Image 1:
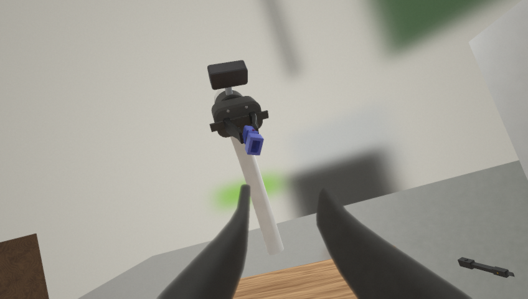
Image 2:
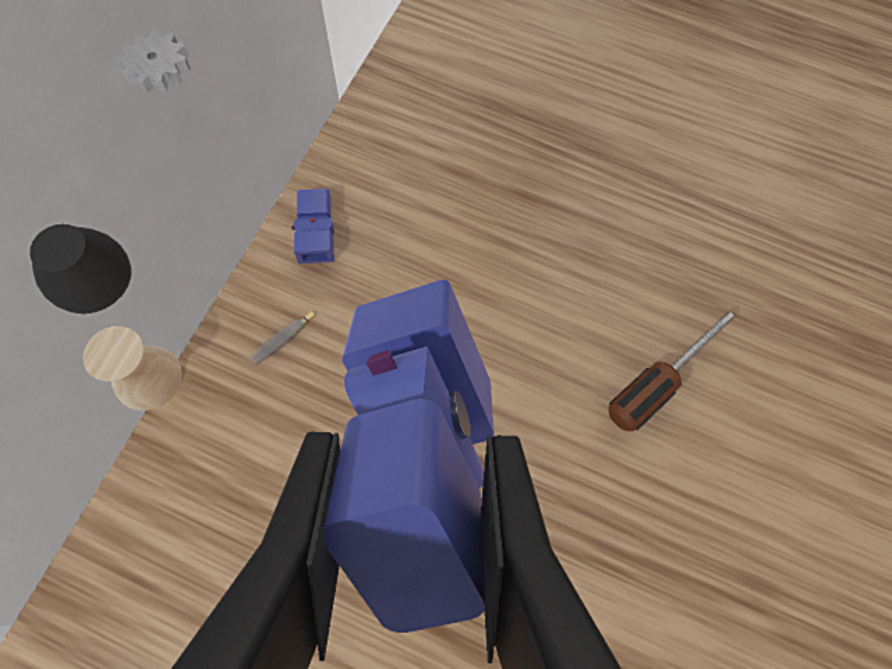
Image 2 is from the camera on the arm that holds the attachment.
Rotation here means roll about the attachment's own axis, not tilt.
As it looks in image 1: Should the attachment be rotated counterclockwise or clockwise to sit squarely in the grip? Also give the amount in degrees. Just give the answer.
22.0° counterclockwise

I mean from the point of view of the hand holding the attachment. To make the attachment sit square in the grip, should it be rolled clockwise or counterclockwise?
Clockwise

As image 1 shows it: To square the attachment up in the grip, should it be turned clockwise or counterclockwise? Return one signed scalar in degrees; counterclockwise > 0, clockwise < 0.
22.0

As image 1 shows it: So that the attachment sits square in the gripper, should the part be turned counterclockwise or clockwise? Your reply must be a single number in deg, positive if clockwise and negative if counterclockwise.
-22.0
